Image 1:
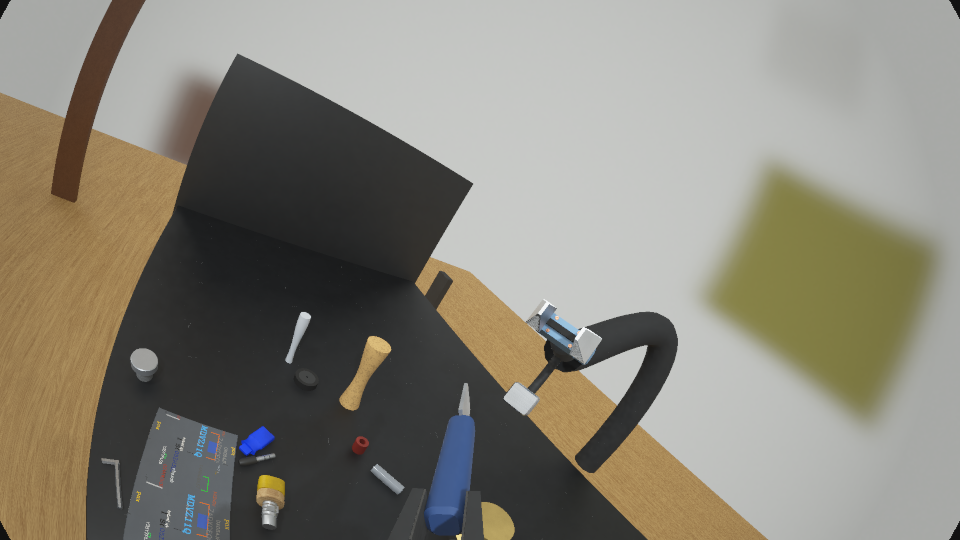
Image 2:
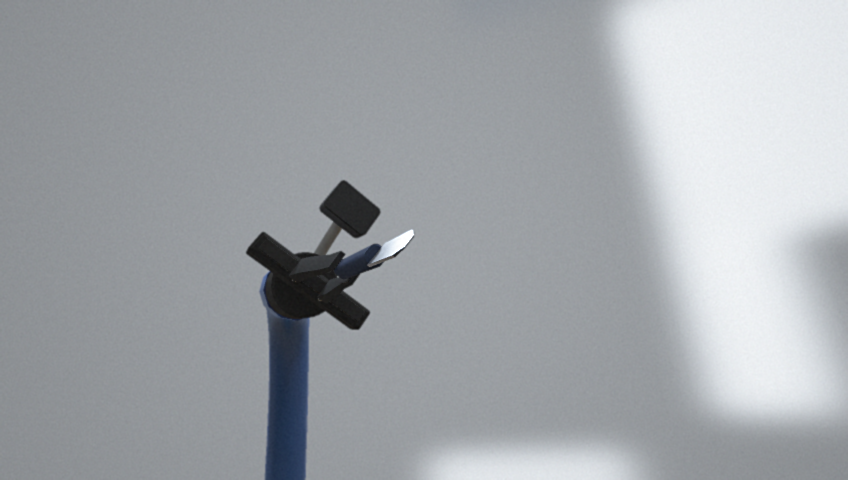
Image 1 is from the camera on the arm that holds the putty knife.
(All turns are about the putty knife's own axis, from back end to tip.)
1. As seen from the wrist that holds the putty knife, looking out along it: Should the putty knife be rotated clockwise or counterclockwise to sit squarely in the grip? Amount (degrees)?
4° clockwise
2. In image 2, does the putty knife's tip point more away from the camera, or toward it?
toward
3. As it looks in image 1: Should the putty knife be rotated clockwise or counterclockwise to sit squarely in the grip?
clockwise
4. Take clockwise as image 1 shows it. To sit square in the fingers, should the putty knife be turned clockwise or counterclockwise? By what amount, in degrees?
4° clockwise
